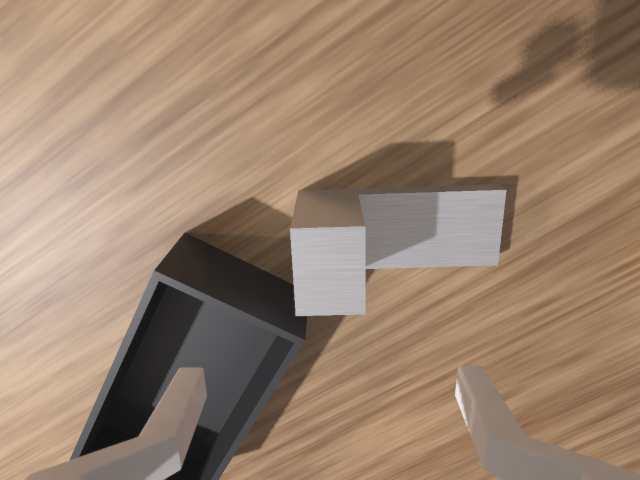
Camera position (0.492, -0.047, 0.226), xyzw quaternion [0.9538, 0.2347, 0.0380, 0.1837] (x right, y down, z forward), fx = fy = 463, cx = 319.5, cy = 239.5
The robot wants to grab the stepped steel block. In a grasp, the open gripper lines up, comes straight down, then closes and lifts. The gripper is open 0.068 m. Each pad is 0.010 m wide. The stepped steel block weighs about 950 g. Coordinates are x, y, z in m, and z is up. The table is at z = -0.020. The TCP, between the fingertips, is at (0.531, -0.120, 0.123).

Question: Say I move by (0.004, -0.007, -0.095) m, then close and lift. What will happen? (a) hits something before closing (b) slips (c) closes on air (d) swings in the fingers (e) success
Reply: e

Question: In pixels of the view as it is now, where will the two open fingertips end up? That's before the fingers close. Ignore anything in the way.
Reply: (256, 264) and (401, 262)

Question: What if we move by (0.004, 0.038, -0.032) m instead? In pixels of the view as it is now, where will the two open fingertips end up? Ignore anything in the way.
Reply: (289, 232) and (510, 230)

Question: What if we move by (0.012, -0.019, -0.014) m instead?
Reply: (229, 412) and (443, 412)

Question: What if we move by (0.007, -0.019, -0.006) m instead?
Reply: (209, 423) and (436, 422)
